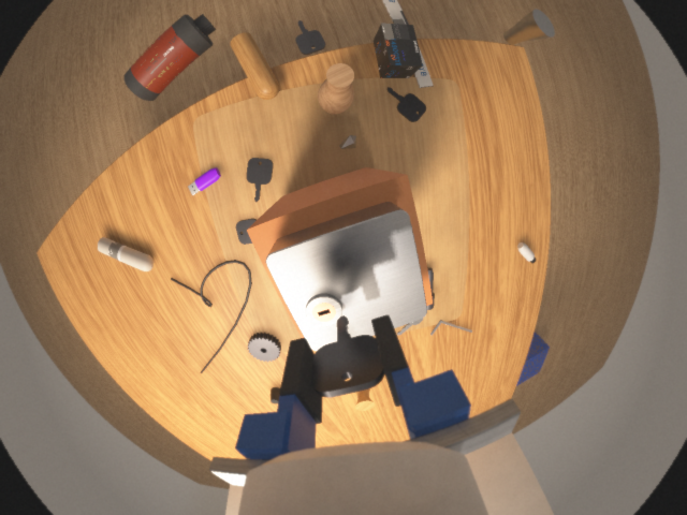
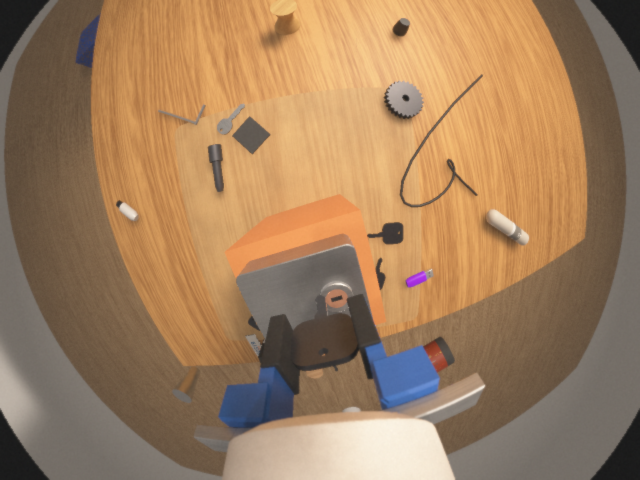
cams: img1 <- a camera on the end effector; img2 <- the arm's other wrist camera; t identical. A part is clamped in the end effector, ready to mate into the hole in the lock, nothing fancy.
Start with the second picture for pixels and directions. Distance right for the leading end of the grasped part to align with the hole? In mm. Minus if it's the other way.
9.2

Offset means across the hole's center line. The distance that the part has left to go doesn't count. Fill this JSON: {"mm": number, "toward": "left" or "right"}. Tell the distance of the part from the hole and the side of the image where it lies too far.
{"mm": 9.2, "toward": "left"}

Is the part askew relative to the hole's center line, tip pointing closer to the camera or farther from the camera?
Closer

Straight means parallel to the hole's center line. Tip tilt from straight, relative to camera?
3.6° toward the camera.

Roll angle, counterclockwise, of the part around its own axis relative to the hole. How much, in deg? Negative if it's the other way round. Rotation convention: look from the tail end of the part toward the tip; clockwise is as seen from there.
-0.9

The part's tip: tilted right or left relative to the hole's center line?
Left

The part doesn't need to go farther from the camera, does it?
Yes, it does.

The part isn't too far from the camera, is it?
No, it isn't.

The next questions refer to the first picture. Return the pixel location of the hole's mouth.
[323, 312]

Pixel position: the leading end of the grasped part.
[343, 317]

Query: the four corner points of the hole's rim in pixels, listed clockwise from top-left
[317, 312], [329, 308], [330, 312], [319, 316]

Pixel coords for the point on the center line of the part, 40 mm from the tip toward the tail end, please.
[347, 376]

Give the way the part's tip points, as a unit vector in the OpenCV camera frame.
[-0.05, -0.33, 0.94]

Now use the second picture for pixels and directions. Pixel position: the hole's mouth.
[336, 298]

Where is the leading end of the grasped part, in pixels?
[319, 297]

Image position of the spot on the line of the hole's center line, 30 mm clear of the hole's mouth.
[341, 332]

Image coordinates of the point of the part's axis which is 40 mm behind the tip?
[324, 351]

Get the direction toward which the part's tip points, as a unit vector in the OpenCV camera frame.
[-0.05, -0.33, 0.94]

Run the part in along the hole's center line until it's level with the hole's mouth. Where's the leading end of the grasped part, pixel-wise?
[319, 295]

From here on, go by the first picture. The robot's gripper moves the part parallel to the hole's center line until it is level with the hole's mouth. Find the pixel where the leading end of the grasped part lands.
[342, 315]

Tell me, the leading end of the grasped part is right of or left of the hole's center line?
Right

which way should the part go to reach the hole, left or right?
left

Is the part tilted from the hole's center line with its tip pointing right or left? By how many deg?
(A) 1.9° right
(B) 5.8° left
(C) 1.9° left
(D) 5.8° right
A

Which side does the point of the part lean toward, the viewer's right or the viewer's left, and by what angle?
The viewer's right, 1.9°
